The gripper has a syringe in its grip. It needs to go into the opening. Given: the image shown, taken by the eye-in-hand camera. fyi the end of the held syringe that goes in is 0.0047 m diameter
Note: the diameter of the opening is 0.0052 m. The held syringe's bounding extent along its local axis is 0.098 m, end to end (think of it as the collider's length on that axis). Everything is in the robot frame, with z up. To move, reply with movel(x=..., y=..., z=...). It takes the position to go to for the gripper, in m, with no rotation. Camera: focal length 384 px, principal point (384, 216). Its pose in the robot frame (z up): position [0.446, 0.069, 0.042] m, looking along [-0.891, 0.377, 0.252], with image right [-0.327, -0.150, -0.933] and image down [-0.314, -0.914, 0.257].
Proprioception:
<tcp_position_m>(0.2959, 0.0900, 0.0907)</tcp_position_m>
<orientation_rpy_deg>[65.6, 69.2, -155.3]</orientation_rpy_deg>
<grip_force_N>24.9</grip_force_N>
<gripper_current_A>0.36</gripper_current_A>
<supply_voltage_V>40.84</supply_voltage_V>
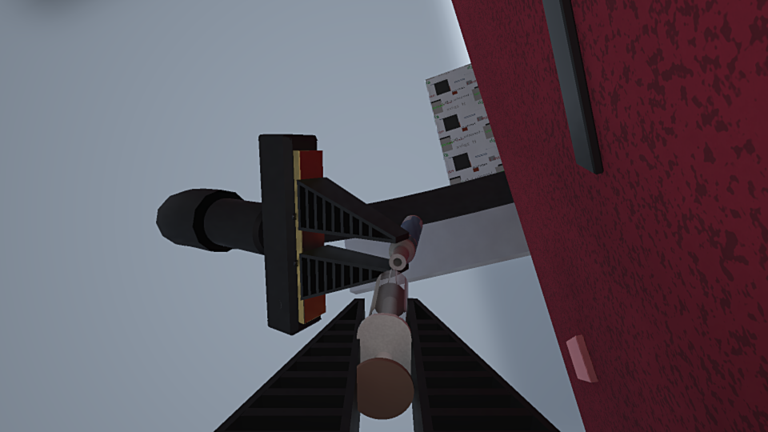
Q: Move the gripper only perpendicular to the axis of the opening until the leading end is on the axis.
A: movel(x=0.2959, y=0.0900, z=0.0907)
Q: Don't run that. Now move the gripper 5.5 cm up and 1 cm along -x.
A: movel(x=0.2859, y=0.0900, z=0.1457)
